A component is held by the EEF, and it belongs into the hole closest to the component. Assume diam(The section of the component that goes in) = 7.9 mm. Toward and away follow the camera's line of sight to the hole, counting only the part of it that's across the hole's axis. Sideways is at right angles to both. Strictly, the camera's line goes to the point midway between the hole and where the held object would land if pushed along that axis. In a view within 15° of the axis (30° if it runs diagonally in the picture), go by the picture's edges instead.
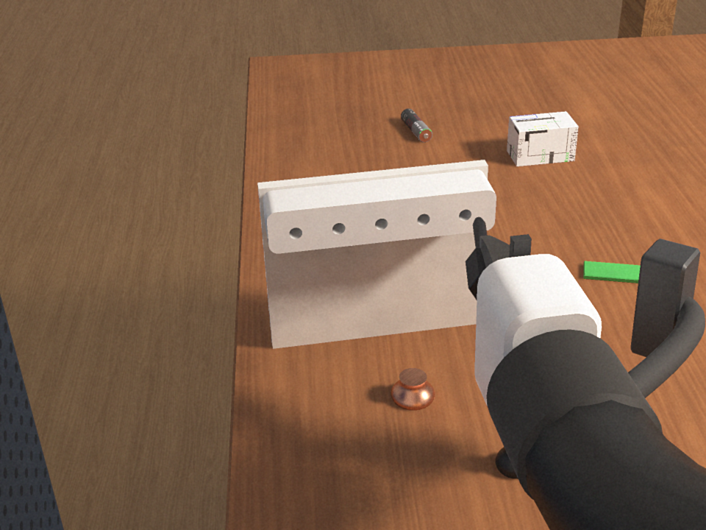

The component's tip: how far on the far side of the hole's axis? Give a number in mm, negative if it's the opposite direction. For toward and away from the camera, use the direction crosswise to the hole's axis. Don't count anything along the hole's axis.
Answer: -6.2
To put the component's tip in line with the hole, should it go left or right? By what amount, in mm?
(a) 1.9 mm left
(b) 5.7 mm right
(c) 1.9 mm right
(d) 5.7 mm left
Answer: d
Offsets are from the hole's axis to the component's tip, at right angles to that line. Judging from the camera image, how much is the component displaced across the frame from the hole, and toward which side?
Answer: 5.7 mm toward the right
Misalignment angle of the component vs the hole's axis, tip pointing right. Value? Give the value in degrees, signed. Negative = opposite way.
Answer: 11.1
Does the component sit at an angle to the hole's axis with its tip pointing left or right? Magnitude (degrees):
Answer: Right, 11.1°
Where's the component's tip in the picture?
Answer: [478, 220]
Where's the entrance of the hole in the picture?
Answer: [465, 215]
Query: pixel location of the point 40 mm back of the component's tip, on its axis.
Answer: [484, 259]
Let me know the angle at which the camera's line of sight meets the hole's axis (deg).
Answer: 34.0°
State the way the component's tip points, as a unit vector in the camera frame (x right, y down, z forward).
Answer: [0.03, -0.60, 0.80]
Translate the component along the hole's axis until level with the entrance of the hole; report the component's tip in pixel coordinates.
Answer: [469, 203]
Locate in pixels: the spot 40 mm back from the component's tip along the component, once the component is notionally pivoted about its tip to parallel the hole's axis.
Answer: [497, 255]
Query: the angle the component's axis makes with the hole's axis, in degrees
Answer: 11.3°
